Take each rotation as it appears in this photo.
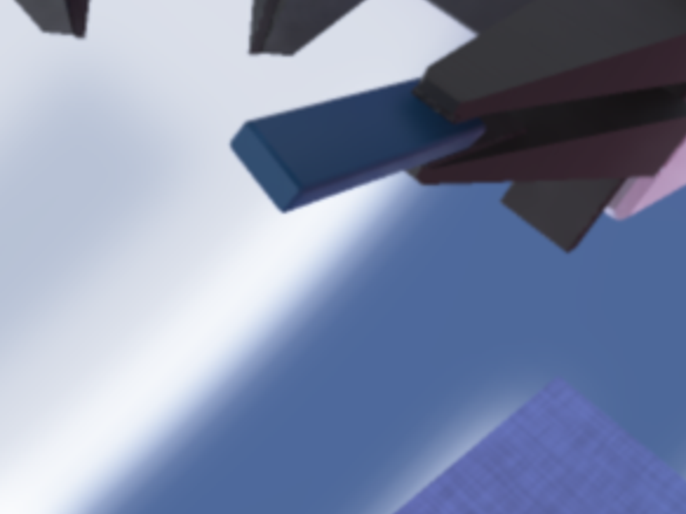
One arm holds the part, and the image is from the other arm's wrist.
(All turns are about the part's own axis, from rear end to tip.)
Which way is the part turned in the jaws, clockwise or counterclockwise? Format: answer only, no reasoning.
clockwise
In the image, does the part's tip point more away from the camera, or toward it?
toward
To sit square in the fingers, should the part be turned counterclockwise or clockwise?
counterclockwise
